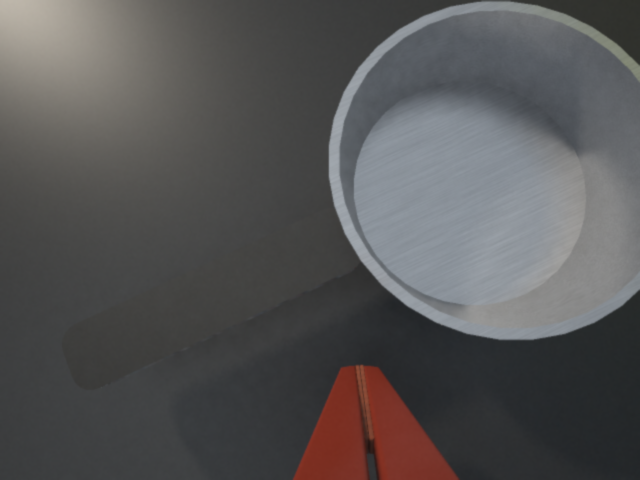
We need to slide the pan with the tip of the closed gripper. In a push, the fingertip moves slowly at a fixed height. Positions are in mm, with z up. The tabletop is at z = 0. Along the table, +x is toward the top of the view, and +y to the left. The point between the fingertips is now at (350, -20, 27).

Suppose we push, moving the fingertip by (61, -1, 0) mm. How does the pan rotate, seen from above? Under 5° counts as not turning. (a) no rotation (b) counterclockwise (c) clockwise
c
